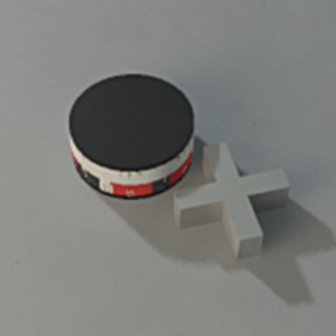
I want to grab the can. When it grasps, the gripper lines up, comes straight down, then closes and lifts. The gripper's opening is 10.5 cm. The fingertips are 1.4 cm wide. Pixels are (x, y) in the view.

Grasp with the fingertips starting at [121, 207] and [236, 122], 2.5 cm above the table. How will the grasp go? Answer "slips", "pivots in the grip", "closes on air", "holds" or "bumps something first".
slips
